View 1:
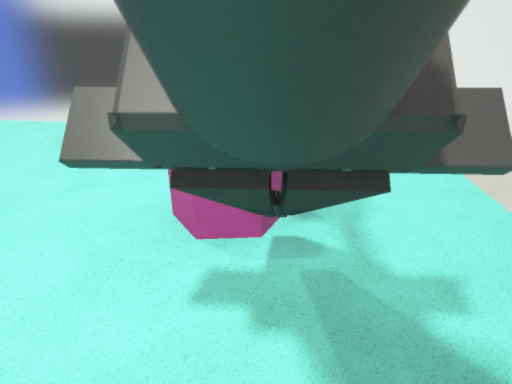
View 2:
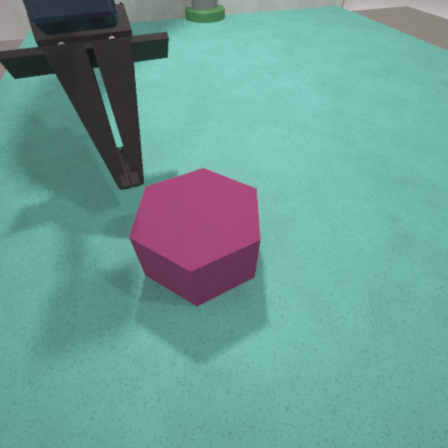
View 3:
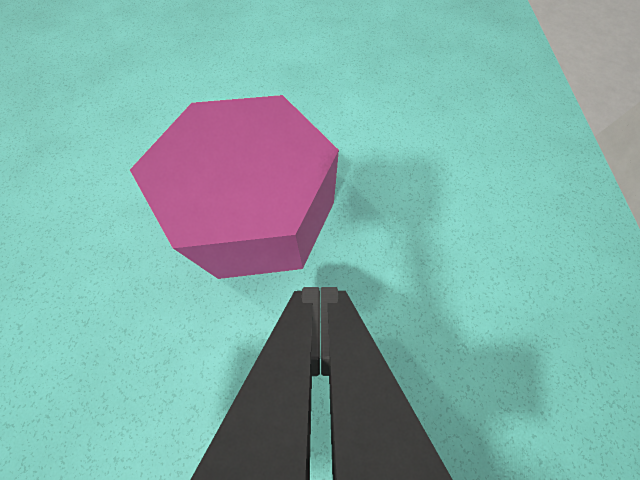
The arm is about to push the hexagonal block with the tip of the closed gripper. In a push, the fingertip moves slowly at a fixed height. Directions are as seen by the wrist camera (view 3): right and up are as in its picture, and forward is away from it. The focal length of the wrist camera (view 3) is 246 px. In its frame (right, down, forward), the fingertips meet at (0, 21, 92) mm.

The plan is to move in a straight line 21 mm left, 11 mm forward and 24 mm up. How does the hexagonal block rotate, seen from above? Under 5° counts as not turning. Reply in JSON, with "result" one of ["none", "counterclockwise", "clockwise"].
{"result": "none"}

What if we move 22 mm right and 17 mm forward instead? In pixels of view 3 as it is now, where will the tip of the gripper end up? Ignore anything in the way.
(368, 287)

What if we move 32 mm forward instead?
(320, 280)

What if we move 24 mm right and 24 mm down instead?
(382, 357)

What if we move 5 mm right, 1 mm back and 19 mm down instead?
(333, 344)
